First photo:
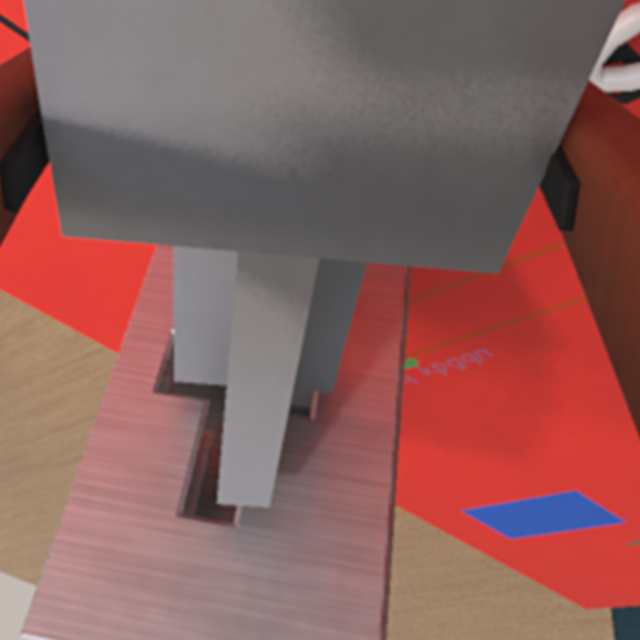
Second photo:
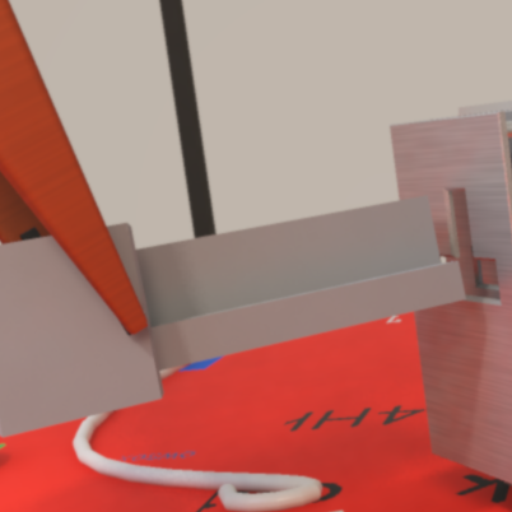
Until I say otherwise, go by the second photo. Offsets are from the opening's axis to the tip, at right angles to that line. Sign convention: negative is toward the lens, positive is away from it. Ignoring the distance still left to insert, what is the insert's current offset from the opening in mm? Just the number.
4.8
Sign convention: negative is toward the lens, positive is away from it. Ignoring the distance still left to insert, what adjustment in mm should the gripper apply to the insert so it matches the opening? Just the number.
-4.8
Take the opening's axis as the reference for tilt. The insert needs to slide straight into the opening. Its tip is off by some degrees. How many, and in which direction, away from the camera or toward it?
5 degrees, toward the camera.
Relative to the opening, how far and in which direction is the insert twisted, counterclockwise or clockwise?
It's twisted 7° counterclockwise.
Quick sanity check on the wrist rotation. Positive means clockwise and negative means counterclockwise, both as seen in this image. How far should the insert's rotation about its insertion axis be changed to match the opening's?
7°
